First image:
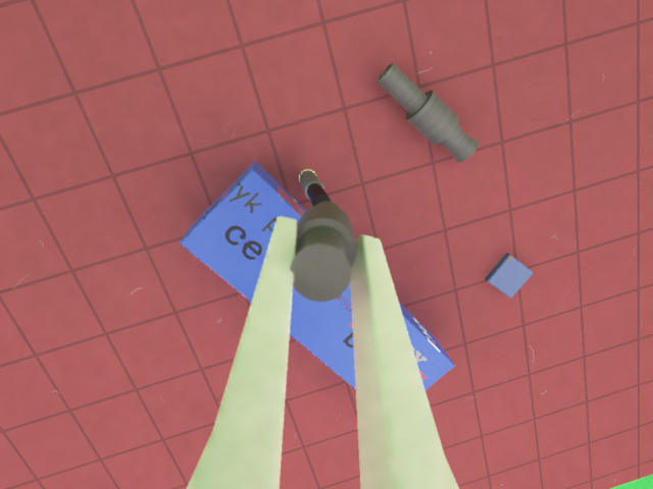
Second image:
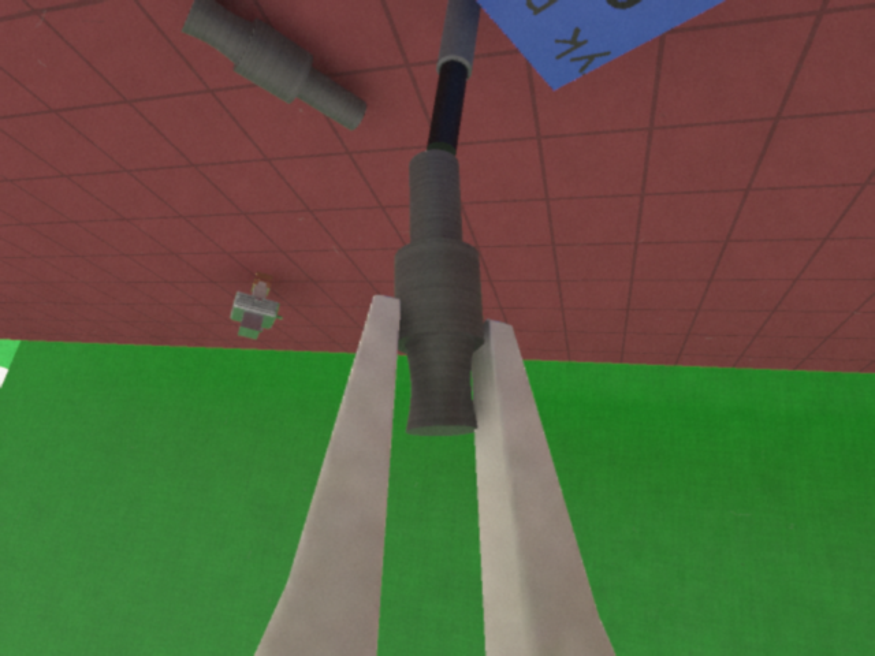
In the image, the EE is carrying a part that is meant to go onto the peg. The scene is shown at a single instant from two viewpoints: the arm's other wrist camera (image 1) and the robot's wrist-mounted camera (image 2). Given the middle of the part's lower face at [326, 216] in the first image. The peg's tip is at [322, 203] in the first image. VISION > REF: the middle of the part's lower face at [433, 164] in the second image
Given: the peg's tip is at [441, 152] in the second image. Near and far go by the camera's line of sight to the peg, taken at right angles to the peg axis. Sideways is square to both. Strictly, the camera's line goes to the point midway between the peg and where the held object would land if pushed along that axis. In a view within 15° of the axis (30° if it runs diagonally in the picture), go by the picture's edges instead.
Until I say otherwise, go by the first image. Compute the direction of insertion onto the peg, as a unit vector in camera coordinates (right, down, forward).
[-0.13, -0.31, 0.94]
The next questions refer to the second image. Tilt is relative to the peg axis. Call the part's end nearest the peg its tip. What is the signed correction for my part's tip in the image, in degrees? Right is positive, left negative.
9°
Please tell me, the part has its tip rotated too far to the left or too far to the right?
Too far to the left.
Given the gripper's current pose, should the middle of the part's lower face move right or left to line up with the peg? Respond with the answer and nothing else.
Right
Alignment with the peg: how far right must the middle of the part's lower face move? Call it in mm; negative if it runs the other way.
1
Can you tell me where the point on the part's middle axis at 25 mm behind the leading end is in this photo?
[437, 263]
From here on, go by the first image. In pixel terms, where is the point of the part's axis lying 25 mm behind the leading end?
[324, 233]
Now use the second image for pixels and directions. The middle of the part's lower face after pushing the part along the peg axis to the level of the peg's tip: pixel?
[437, 142]
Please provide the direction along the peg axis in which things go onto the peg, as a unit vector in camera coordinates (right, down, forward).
[0.13, -0.93, 0.35]
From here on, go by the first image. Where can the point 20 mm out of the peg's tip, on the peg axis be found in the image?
[329, 216]
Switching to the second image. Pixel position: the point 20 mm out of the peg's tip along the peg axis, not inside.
[430, 223]
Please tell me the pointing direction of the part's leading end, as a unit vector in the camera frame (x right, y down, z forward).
[-0.03, -0.95, 0.33]
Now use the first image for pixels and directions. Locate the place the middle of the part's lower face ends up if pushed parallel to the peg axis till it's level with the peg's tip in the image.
[324, 212]
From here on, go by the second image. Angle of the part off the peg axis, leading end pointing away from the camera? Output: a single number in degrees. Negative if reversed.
-1
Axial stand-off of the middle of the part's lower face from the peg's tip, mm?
6 mm
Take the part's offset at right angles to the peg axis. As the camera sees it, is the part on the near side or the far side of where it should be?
the near side
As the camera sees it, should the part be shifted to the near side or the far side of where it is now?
the far side
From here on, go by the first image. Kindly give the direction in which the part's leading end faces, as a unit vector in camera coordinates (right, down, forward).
[0.03, -0.28, 0.96]
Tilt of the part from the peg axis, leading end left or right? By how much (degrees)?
7° right
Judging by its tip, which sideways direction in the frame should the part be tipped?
Left
